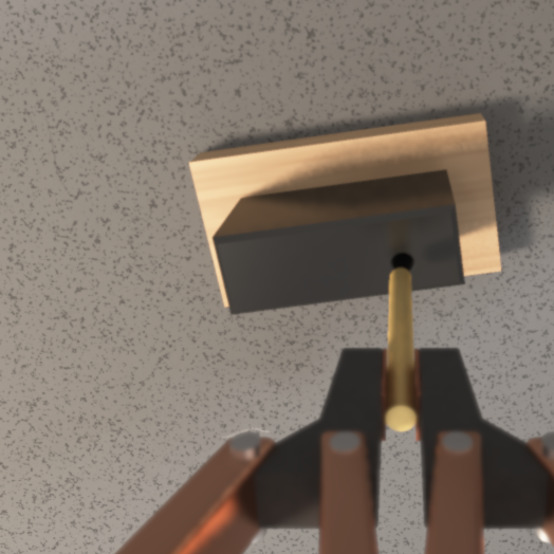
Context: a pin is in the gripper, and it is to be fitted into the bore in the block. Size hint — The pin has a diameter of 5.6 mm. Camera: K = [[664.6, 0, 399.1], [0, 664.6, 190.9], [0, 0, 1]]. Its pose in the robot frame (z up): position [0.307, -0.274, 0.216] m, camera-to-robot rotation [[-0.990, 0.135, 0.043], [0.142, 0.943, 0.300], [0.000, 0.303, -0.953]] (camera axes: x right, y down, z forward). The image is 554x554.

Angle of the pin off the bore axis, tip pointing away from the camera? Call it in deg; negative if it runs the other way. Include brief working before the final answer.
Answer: If it were straight, the pin would be seen about 25° from end-on
It's seen about 27° from end-on
Its back end leans 27 - 25 = 2° away from the camera, so its tip points towards the camera
Final answer: -2
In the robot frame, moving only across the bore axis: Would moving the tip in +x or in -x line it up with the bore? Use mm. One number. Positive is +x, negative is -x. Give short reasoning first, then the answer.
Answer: Move right ≈ 0.7 mm, along [-0.99, 0.13, 0.00]
Move away from the camera ≈ -0.3 mm, along [0.13, 0.99, 0.00]
x: 0.7 × -0.99 + -0.3 × 0.13 = -0.7 mm
Final answer: -0.7
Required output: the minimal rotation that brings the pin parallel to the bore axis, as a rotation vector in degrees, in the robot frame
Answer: [2, 0, 0]
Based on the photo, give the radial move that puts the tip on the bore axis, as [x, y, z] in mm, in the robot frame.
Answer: [-0.7, -0.2, 0.0]
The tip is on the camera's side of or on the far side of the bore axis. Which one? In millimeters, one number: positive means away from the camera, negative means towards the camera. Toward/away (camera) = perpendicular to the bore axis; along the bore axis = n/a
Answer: 0.3
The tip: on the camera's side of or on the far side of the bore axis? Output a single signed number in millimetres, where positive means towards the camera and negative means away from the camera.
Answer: -0.3
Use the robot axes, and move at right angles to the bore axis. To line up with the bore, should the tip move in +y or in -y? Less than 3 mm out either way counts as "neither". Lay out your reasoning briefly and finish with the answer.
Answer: Move right ≈ 0.7 mm, along [-0.99, 0.13, 0.00]
Move away from the camera ≈ -0.3 mm, along [0.13, 0.99, 0.00]
y: 0.7 × 0.13 + -0.3 × 0.99 = -0.2 mm
Final answer: neither
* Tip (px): [400, 277]
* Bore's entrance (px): [402, 263]
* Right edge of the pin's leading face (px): [411, 277]
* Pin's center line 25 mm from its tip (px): [400, 328]
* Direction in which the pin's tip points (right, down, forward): [0.00, -0.34, 0.94]
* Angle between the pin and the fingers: 3 deg
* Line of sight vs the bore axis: 24 deg
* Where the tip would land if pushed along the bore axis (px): [400, 264]
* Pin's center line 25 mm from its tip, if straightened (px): [400, 324]
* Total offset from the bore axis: 0.7 mm
